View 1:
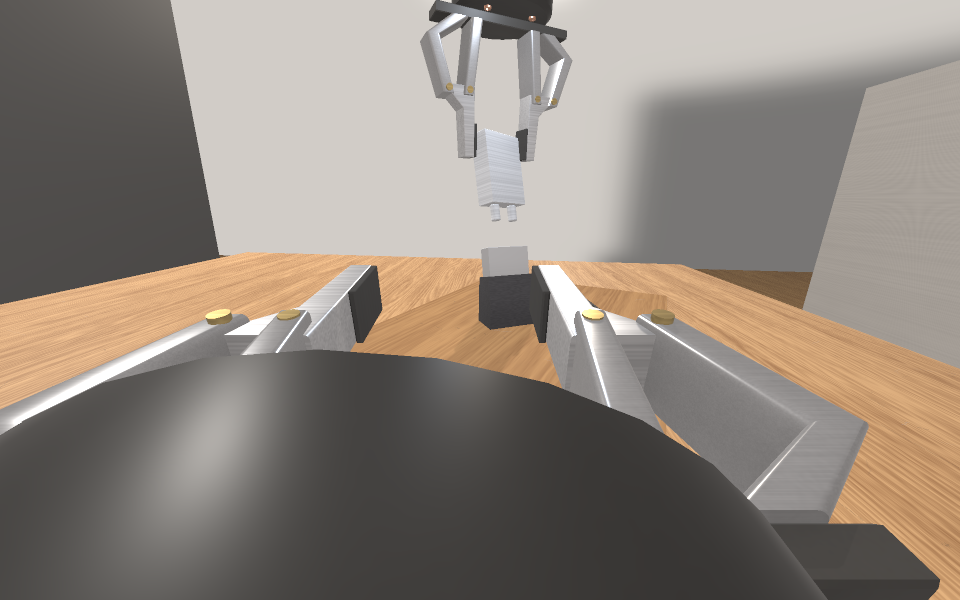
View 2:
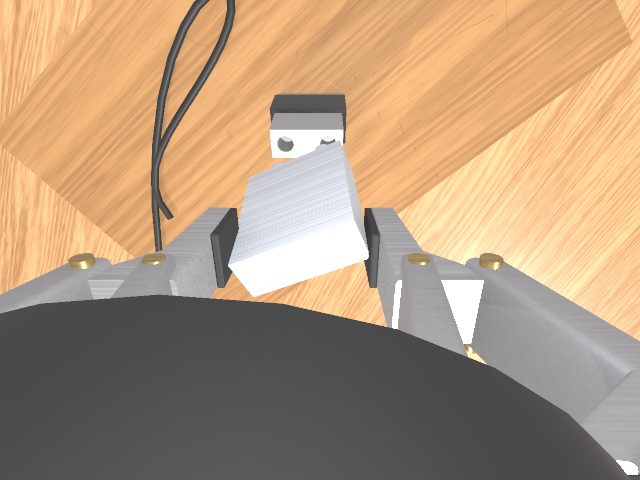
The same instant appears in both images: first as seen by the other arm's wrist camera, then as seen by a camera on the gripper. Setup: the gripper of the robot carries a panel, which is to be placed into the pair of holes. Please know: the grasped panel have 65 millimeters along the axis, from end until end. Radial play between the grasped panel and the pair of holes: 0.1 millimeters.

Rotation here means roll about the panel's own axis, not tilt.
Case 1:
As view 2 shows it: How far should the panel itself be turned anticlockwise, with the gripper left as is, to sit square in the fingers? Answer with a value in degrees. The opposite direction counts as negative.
-23
